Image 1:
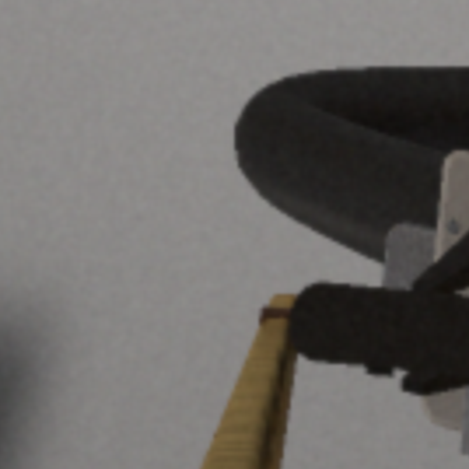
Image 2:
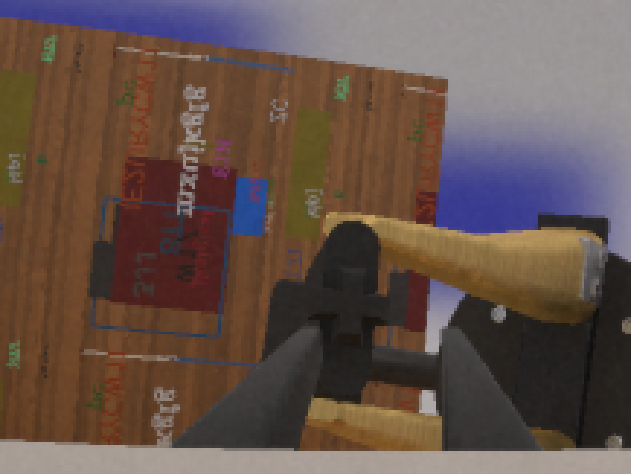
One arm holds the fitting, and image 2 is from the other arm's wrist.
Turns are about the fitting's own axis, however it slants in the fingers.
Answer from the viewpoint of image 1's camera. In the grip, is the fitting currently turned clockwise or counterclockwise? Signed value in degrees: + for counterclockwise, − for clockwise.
-4
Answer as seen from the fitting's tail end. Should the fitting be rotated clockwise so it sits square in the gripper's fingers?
no
